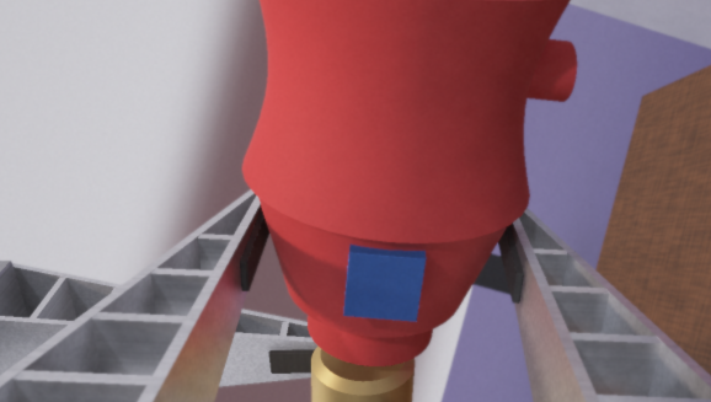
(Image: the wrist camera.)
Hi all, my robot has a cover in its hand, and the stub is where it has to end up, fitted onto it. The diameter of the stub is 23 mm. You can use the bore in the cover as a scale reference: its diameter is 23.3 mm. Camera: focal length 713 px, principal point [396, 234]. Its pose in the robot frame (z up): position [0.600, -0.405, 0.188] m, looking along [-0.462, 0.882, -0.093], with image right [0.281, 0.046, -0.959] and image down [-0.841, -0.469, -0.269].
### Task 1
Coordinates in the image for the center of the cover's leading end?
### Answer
[370, 327]
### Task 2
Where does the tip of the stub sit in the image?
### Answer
[363, 353]
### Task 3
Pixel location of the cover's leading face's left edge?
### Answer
[307, 321]
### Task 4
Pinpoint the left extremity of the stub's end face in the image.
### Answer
[320, 352]
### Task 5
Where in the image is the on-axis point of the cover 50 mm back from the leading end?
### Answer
[395, 110]
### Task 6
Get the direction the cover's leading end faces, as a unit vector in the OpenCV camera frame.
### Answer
[-0.11, 0.87, 0.48]
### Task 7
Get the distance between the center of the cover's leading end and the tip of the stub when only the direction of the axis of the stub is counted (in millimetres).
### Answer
5 mm
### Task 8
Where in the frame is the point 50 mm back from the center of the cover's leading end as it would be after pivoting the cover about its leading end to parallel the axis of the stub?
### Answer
[377, 108]
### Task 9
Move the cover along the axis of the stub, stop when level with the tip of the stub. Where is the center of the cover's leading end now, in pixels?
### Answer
[369, 345]
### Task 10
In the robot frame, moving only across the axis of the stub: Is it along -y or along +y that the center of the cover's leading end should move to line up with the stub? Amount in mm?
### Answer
-y, 3 mm
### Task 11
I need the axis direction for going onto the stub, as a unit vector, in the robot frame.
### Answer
[-0.97, 0.00, -0.24]
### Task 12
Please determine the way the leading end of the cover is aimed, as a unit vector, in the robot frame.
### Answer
[-0.98, 0.01, -0.17]
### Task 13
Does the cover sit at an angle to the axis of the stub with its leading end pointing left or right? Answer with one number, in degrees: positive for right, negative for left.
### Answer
-4
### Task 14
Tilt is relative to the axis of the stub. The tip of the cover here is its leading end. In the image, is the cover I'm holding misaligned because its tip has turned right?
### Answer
No
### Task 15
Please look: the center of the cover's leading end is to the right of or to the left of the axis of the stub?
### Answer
Right
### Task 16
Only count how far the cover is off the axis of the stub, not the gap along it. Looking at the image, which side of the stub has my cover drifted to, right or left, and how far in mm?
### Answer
Right, 1 mm
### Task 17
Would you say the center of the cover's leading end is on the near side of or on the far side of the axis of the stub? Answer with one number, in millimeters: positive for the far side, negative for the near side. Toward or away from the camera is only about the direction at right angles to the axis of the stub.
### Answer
+3
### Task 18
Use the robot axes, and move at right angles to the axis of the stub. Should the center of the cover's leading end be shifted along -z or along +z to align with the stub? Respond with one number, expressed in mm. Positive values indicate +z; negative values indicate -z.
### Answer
+1
